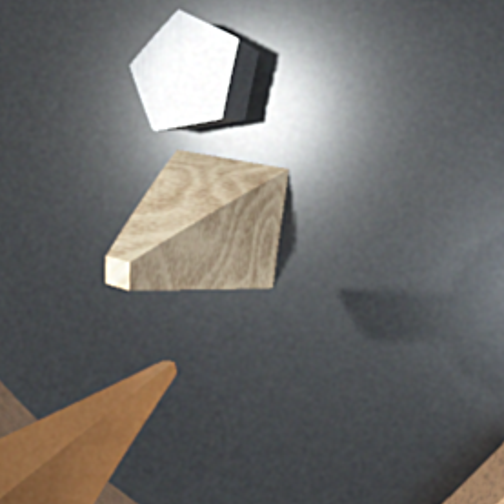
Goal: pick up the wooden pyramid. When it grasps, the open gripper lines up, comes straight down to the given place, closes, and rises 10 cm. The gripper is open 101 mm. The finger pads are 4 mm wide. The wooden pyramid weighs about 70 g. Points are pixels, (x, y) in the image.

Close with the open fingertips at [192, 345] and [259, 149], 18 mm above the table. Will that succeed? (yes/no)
yes
